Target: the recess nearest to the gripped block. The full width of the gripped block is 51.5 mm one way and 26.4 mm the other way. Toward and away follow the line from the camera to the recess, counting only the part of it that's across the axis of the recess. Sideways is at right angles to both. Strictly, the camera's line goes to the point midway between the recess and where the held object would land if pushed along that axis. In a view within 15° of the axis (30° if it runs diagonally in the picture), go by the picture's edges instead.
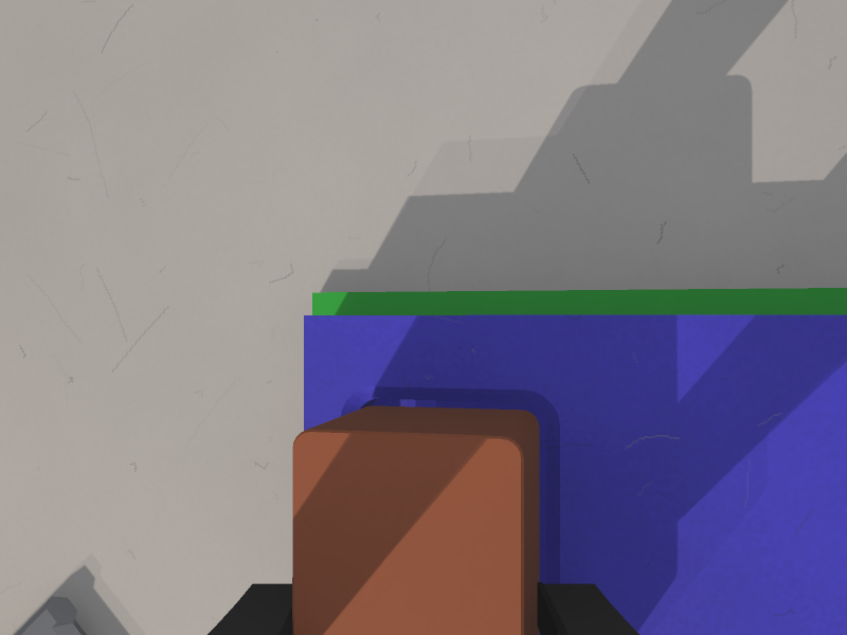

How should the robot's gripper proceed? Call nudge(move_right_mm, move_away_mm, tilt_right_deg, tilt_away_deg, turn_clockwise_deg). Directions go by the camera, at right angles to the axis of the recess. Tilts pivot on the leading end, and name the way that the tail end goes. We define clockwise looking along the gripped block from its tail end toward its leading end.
nudge(0.0, -0.1, 0, 0, 0)

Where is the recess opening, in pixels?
(446,588)

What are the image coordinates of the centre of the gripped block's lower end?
(445,588)

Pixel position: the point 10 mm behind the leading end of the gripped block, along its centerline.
(430,617)

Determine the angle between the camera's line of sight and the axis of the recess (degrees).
23°

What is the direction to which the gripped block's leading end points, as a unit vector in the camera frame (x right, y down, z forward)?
[0.23, 0.00, 0.97]

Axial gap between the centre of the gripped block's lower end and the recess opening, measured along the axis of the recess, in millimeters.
0.2 mm

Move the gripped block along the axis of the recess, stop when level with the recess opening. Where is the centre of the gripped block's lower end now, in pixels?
(445,588)
